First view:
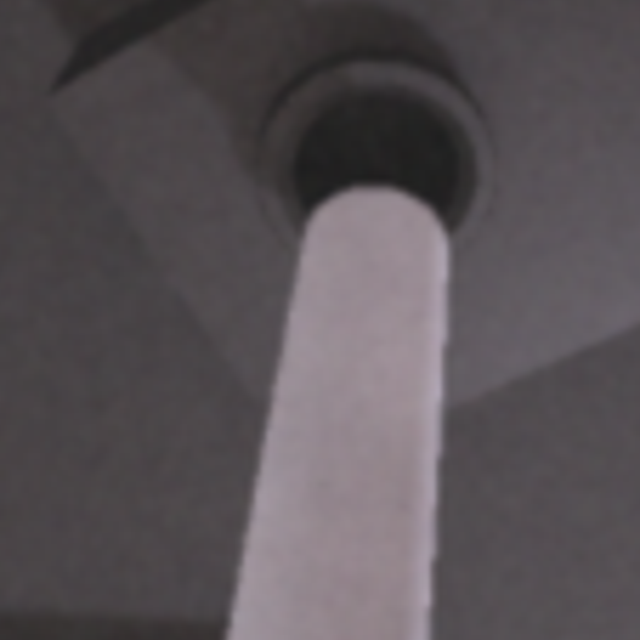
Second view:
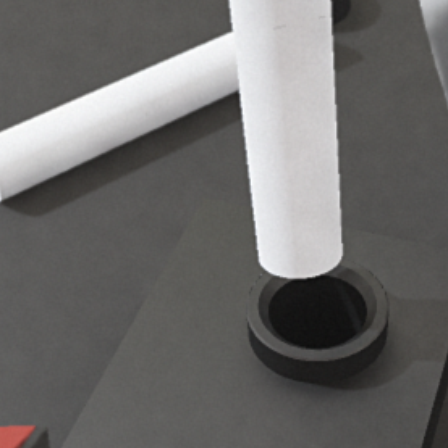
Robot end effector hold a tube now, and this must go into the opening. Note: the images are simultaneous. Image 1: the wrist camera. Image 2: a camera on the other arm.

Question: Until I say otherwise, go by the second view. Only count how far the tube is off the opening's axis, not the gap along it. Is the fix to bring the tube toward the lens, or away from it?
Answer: Toward the lens, 4 mm.
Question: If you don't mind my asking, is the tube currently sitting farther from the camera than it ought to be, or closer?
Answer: farther
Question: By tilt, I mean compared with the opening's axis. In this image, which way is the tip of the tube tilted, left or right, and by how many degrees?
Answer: Right, 2.5 degrees
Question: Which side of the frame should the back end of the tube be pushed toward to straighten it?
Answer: Right
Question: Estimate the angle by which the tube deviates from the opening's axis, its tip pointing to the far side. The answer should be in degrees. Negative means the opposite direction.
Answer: -12.1
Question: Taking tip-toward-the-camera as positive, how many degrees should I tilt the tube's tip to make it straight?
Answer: -12.1 degrees
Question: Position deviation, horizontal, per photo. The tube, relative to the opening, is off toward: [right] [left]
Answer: Left
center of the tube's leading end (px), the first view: (375, 248)
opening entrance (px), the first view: (377, 177)
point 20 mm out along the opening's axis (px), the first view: (387, 239)
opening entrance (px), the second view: (317, 304)
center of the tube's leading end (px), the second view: (300, 254)
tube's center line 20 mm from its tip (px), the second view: (293, 164)
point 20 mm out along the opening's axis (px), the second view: (316, 233)
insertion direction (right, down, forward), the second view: [-0.02, 0.63, 0.78]
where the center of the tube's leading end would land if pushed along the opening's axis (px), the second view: (301, 288)
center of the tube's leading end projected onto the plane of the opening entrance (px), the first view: (371, 217)
